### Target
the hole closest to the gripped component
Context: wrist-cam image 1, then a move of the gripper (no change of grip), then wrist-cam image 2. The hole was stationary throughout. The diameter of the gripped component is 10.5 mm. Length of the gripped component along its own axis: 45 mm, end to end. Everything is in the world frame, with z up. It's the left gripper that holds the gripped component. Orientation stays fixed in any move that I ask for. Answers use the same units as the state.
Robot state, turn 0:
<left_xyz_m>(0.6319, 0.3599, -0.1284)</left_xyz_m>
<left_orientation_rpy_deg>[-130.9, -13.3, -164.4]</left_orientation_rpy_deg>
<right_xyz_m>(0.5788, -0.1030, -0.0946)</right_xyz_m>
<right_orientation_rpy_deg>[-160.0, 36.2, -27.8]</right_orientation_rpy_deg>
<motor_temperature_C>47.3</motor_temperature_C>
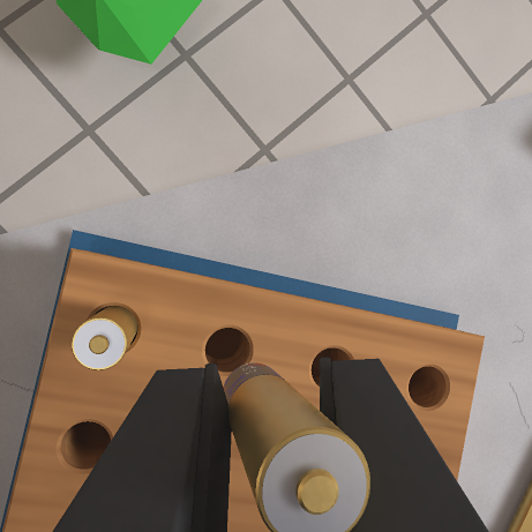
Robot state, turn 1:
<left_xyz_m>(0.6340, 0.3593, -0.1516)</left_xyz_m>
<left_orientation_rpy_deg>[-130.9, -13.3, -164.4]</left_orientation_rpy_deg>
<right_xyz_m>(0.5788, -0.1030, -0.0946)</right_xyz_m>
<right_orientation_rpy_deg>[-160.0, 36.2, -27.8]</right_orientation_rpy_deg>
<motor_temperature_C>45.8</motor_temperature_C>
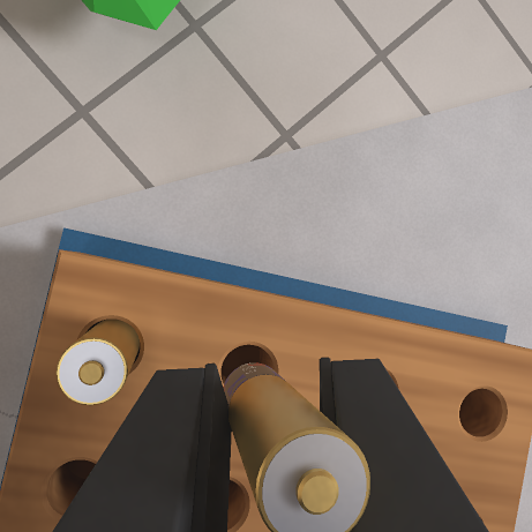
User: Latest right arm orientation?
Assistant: [-160.0, 36.2, -27.8]
